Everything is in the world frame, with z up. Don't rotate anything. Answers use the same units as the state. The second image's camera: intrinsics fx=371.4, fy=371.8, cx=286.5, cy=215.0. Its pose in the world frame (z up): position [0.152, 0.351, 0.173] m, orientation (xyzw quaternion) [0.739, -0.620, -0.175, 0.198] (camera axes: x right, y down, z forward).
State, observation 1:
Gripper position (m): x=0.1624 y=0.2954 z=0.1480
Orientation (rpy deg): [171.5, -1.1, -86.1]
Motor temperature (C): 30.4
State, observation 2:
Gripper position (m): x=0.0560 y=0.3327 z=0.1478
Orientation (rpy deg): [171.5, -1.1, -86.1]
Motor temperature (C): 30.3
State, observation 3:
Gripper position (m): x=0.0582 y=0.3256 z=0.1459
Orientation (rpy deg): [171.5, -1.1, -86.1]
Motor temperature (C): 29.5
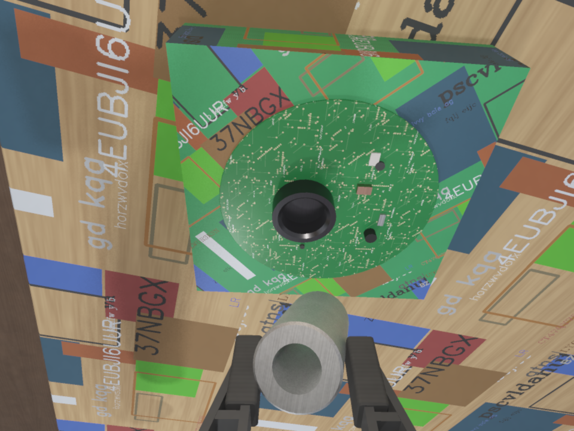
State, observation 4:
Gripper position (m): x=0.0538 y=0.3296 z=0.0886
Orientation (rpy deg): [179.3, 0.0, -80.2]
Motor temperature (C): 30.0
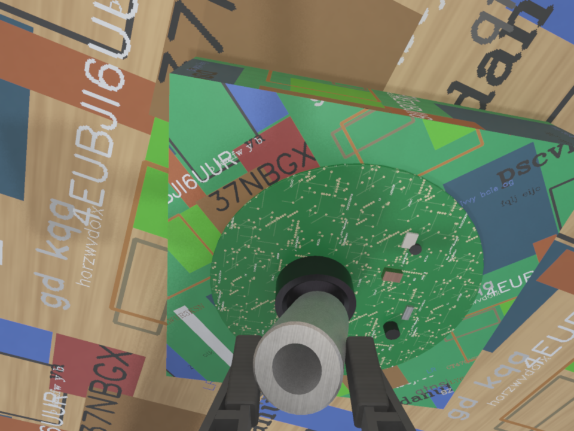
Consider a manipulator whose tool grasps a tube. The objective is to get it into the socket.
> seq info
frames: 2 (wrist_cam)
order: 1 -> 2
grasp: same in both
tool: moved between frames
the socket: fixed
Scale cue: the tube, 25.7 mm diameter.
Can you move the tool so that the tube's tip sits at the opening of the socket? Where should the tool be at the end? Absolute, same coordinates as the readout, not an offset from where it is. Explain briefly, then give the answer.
Now at x=0.0538 y=0.3296 z=0.0886
Move by x=-0.0053 y=-0.0008 z=-0.0147
x: 0.0538 - 0.0053 = 0.0485
y: 0.3296 - 0.0008 = 0.3288
z: 0.0886 - 0.0147 = 0.0739
So: x=0.0485 y=0.3288 z=0.0739
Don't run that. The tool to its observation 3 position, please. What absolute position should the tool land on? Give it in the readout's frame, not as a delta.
x=0.0582 y=0.3256 z=0.1459
